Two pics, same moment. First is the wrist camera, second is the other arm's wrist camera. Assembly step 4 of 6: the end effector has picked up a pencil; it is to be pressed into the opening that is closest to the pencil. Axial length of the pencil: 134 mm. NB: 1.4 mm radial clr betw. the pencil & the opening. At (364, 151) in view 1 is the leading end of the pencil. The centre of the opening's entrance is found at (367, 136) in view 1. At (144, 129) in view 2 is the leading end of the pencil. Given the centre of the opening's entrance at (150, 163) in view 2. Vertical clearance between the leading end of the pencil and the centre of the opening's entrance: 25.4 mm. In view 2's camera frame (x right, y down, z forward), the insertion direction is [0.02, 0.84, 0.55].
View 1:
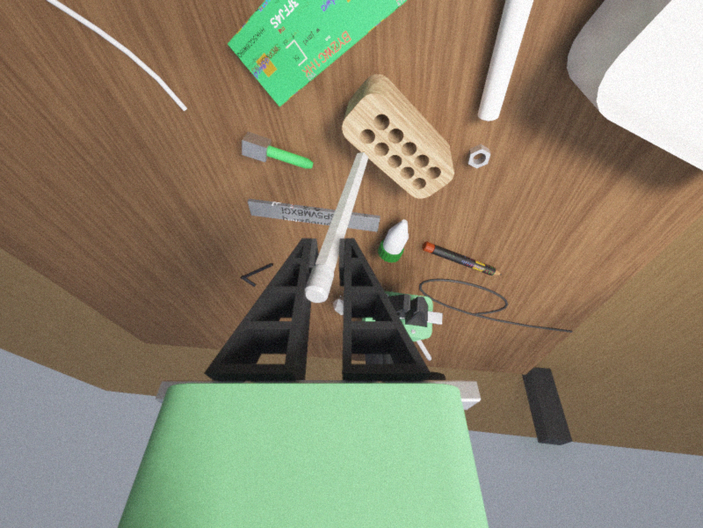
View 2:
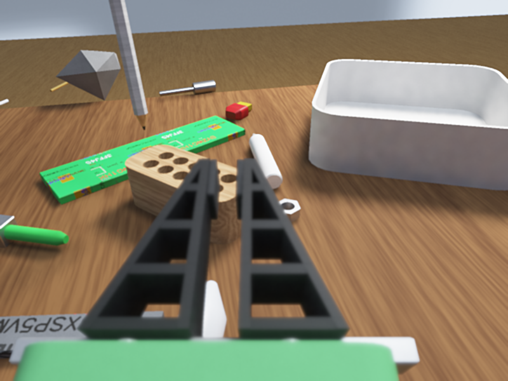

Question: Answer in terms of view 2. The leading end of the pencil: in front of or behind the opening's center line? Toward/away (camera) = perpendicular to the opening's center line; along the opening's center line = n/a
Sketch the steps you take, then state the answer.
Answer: View 2: leading end at (144, 129), opening at (150, 163)
View 1: leading end at (364, 151), opening at (367, 136)
Let g be the gap along the axis, d the offset away from view 2's camera, and s the offset to the right in view 2
s ≈ 0.1 mm
In view 2 it looks 23.6 mm out along the axis: 0.89 g + 0.46 d = 23.6
In view 1 it looks 9.9 mm out along the axis: 0.48 g - 0.83 d - 0.29 s = 9.9
Solving: g = 25.2 mm, d = 2.6 mm
So: Behind

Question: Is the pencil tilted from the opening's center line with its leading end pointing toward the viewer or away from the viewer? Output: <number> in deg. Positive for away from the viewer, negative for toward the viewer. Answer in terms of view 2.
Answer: -9
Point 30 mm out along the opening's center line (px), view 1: (363, 158)
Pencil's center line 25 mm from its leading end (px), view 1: (358, 167)
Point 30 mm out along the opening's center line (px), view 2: (143, 125)
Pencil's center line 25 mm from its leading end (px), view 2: (136, 93)
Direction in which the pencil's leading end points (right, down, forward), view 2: [0.08, 0.90, 0.42]
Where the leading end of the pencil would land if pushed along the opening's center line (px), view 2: (150, 162)
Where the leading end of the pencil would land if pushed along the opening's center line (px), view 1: (367, 133)

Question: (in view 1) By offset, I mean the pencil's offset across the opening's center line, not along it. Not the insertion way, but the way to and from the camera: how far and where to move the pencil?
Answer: 2.4 mm farther from the camera

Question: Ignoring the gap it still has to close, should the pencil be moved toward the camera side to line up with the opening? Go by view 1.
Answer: No

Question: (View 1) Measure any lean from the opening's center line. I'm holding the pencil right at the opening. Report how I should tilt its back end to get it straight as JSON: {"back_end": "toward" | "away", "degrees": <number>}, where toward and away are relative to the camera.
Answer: {"back_end": "away", "degrees": 8}

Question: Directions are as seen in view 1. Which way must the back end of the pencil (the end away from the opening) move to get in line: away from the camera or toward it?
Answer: Away from the camera
